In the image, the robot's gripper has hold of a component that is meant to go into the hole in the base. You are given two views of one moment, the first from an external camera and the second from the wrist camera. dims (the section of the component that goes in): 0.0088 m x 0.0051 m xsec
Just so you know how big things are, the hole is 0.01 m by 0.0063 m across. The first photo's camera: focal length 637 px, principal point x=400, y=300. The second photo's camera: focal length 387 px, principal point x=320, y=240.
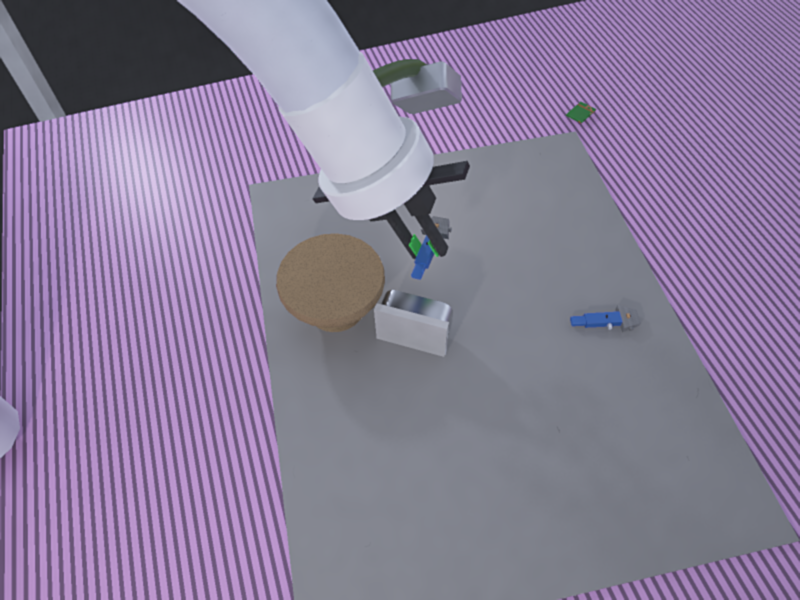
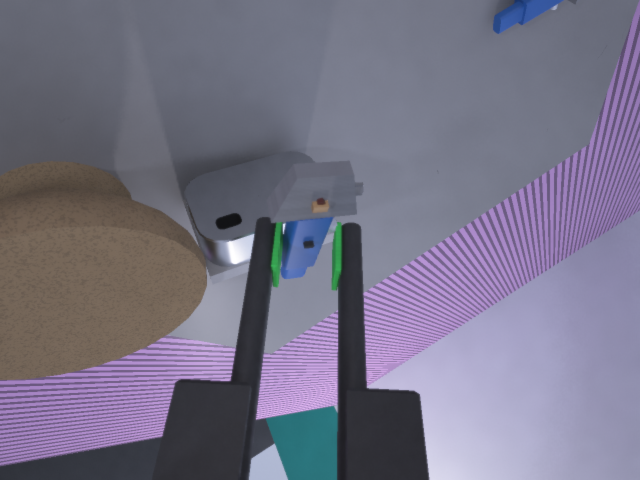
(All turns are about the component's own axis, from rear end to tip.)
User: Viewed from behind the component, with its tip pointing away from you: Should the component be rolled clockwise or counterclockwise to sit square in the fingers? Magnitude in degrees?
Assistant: Clockwise, 16°
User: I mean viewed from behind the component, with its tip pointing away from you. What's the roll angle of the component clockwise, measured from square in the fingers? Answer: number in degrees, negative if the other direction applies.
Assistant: -16
